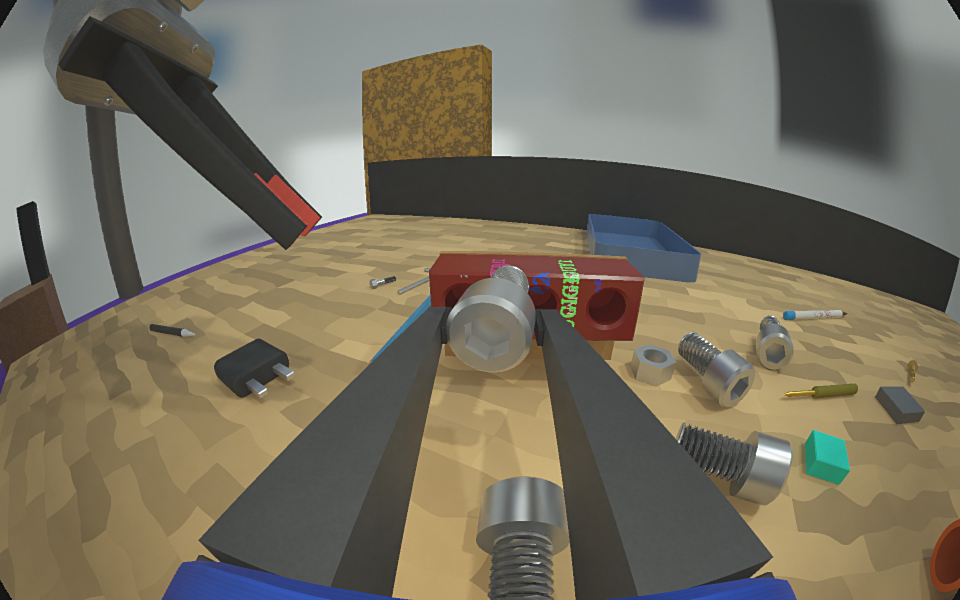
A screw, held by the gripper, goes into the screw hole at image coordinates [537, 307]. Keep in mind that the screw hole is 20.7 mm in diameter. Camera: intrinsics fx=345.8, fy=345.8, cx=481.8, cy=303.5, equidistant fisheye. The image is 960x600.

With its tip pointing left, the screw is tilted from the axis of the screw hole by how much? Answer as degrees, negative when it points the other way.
-8
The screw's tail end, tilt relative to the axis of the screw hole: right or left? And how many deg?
left, 8°
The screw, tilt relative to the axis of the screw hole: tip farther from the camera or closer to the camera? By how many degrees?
farther, 1°
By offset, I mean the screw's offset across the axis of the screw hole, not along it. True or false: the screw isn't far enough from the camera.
True
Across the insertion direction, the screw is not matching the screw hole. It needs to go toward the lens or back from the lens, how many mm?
Back from the lens, 15.1 mm.
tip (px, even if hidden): (509, 284)
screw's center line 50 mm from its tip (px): (489, 331)
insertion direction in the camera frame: [0.08, -0.40, 0.91]
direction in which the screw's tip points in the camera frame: [0.21, -0.39, 0.90]
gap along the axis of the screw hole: 0.30 cm
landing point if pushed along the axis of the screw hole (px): (509, 281)
